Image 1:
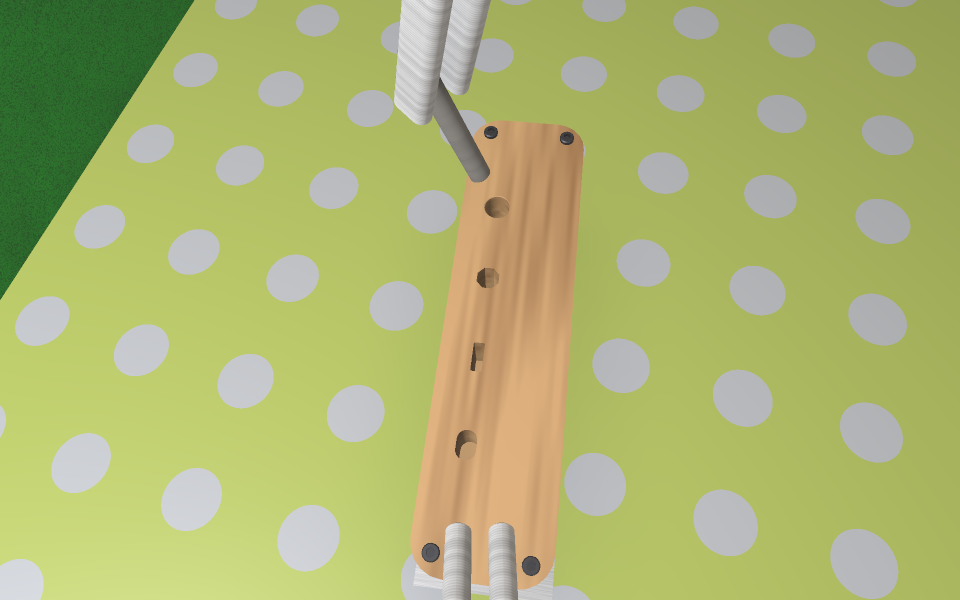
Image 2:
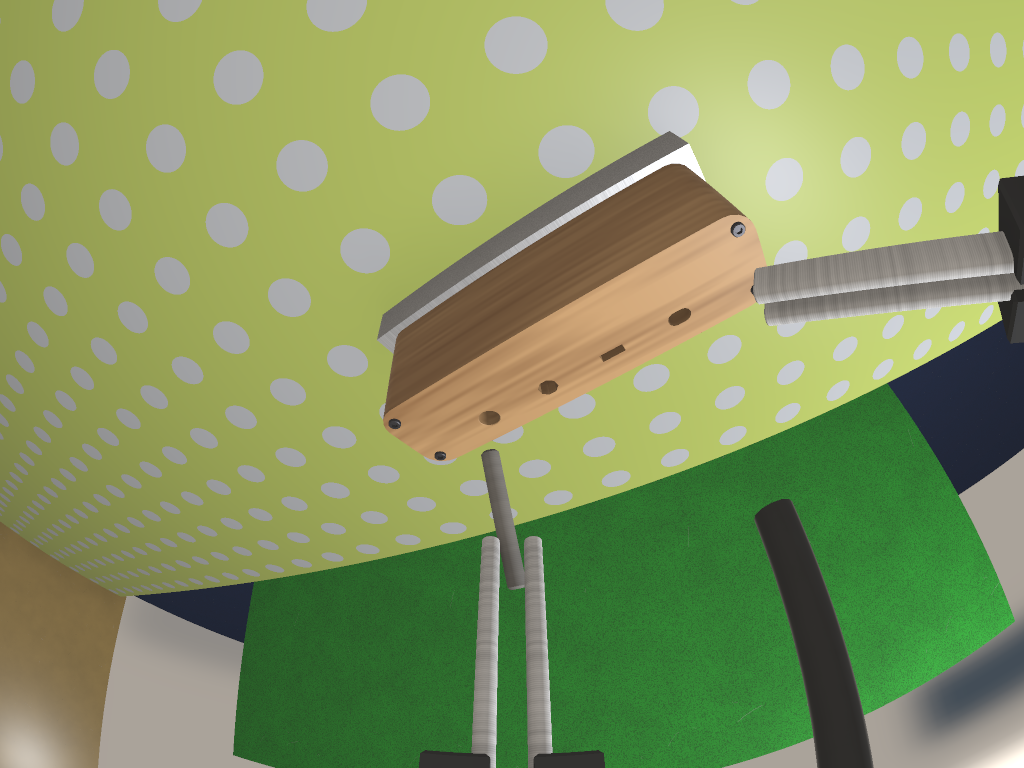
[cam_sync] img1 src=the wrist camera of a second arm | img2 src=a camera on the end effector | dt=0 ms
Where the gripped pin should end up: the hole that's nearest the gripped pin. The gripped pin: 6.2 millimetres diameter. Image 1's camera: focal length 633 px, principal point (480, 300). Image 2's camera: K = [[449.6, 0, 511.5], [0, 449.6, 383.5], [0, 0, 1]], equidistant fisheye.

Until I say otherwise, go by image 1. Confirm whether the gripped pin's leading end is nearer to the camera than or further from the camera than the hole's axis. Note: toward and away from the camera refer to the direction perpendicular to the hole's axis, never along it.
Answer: further
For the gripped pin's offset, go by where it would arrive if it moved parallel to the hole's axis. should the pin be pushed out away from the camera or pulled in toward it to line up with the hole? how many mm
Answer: pulled in toward the camera, 4.9 mm
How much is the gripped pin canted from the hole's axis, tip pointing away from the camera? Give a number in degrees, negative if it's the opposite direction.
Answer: -8
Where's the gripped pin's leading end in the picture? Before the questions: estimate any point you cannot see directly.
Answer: (481, 176)
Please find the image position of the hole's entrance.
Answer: (497, 206)
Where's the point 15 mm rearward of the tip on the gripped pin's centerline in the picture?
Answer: (461, 140)
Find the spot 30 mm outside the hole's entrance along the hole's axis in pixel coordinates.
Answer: (496, 143)
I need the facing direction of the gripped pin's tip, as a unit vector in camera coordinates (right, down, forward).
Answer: [0.36, 0.49, 0.79]
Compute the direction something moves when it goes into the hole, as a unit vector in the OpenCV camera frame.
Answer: [0.03, 0.40, 0.92]
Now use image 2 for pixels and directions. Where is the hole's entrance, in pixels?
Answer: (489, 418)
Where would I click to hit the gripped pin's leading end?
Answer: (489, 451)
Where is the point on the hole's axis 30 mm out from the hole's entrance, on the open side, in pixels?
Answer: (494, 493)
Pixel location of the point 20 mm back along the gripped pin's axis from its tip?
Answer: (501, 508)
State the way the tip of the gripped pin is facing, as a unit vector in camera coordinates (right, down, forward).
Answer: [-0.20, -0.89, 0.42]
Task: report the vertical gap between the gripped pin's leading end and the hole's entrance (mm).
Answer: 9.0
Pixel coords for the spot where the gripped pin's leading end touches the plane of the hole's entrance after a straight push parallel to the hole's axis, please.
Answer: (488, 430)
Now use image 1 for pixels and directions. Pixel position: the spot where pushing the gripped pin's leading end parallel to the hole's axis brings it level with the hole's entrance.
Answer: (482, 193)
